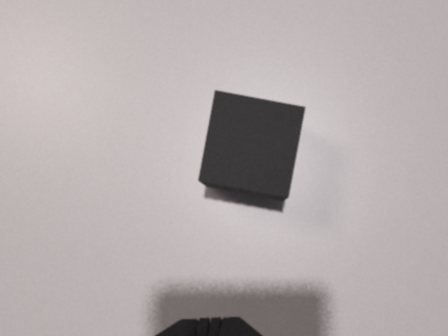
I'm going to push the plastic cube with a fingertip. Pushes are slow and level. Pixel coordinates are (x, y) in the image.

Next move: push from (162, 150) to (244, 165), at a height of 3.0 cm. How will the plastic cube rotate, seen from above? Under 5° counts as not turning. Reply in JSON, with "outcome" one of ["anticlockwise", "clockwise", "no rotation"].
{"outcome": "anticlockwise"}
